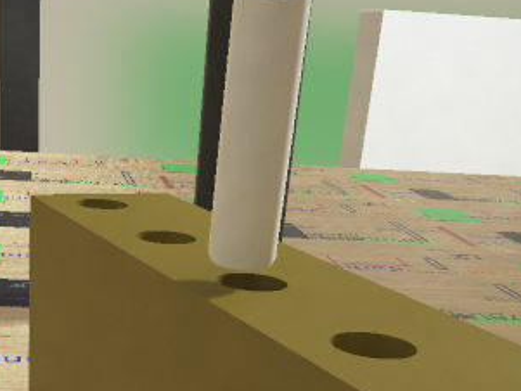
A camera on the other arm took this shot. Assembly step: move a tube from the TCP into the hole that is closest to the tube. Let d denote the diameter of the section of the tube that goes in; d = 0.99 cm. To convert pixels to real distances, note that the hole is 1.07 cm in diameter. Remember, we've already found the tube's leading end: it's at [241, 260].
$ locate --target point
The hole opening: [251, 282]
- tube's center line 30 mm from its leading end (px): [268, 36]
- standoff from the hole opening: 3 mm
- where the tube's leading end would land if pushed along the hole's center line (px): [238, 281]
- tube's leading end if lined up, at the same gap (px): [254, 261]
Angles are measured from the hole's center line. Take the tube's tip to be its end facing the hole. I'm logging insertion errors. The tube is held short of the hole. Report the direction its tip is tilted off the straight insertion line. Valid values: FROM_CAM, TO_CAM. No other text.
FROM_CAM
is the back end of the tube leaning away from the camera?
no
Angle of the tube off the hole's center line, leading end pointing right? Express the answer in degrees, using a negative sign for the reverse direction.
-1
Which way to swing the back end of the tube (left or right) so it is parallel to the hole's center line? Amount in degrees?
left, 1°
